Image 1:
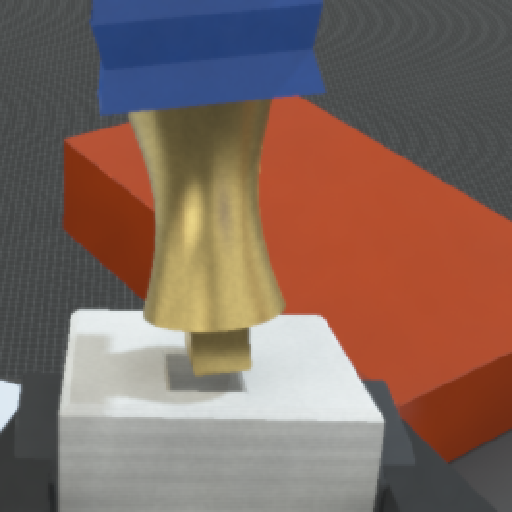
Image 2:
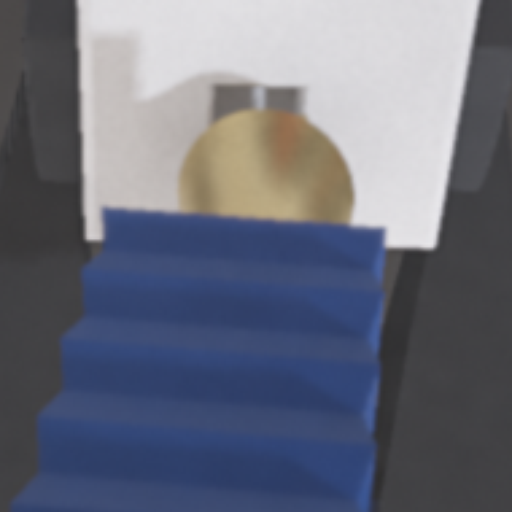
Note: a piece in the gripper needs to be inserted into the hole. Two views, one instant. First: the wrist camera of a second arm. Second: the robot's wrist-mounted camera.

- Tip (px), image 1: (217, 358)
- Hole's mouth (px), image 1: (202, 369)
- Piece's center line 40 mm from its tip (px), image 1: (196, 62)
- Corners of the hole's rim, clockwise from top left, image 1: (165, 349), (231, 351), (243, 391), (170, 389)
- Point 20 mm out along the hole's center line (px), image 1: (210, 231)
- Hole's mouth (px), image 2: (254, 148)
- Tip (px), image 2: (271, 163)
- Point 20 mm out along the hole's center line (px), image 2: (259, 256)
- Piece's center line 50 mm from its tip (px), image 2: (223, 459)
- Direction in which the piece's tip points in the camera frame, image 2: [0.12, -0.69, 0.72]
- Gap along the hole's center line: 2.0 mm
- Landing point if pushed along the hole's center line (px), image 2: (270, 153)
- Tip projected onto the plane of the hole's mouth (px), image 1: (216, 371)

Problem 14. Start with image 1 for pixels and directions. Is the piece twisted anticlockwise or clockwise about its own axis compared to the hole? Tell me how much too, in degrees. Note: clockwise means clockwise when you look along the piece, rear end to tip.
Anticlockwise, 2°

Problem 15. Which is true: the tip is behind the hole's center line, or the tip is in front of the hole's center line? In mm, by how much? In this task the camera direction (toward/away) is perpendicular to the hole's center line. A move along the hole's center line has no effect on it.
In front, 0.4 mm

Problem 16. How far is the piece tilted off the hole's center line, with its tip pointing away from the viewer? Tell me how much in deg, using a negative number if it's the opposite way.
-1

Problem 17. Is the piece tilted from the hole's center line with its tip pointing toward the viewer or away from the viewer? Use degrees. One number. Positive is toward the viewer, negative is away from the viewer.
1

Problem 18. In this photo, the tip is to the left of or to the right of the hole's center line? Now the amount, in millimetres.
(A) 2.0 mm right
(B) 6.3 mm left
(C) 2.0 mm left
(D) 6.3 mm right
A

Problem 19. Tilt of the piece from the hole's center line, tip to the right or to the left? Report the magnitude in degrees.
Right, 7°

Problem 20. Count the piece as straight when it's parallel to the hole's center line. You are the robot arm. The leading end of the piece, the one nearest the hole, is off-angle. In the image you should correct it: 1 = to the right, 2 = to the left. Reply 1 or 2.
2
